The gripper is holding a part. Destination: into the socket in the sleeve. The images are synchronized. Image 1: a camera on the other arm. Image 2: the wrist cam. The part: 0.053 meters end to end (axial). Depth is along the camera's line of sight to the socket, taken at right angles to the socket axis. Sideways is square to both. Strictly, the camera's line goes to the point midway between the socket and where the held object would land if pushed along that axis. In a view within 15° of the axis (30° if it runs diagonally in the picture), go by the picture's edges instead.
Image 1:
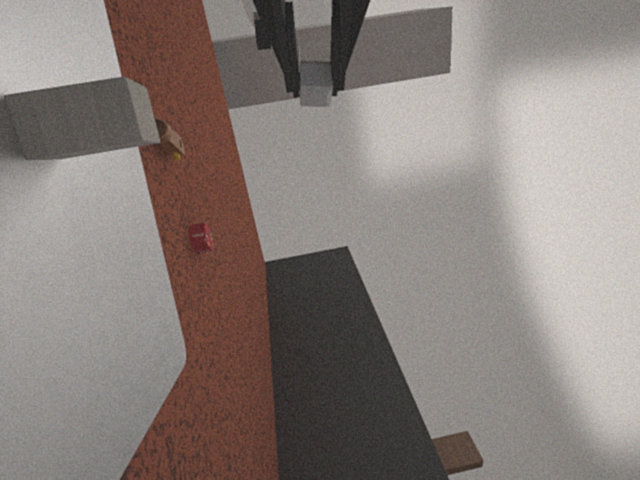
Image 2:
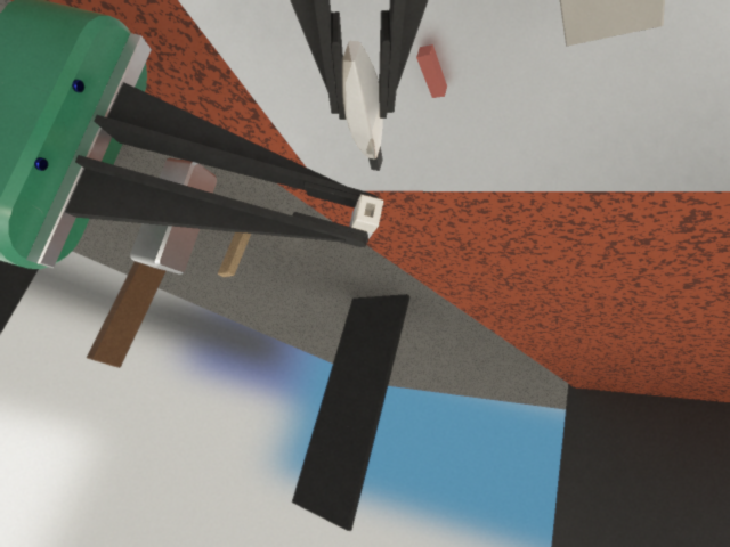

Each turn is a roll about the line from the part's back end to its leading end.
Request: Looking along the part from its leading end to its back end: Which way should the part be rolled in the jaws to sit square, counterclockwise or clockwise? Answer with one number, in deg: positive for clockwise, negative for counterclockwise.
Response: 16.9
